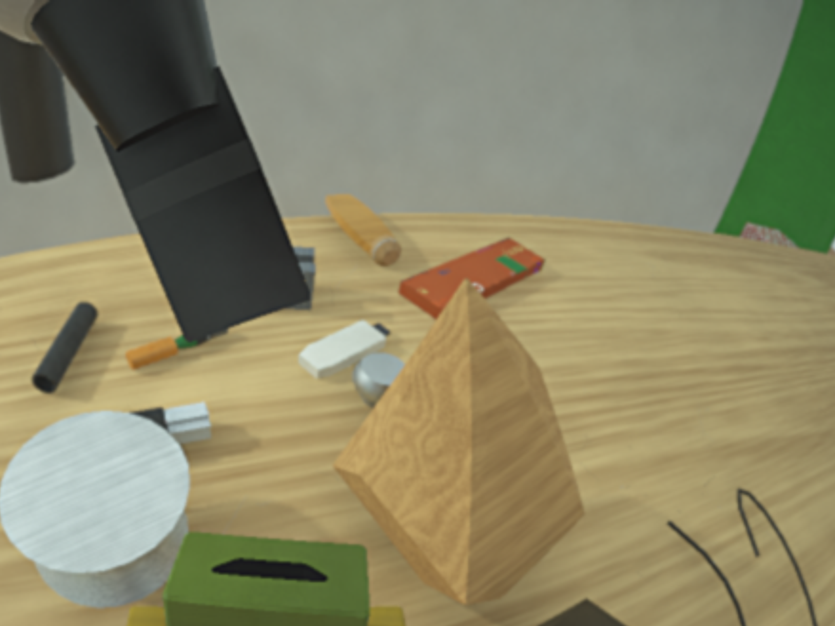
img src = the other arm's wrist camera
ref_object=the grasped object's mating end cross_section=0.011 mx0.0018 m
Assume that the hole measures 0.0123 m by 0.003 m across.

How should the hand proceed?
Tilt the grasped object's back end 22° to the right and 6° nearer to the camera, pivoting on its tip. Shift the grasped object 2 mm to the right and 2 mm further from the camera. Then slide it straight in.
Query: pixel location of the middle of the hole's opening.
[270, 569]
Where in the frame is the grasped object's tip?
[249, 319]
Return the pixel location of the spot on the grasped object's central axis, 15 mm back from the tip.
[179, 148]
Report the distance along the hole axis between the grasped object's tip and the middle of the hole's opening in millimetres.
27 mm
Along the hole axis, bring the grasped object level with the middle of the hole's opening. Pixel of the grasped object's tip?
[248, 578]
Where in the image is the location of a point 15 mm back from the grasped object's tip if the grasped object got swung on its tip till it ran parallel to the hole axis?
[251, 131]
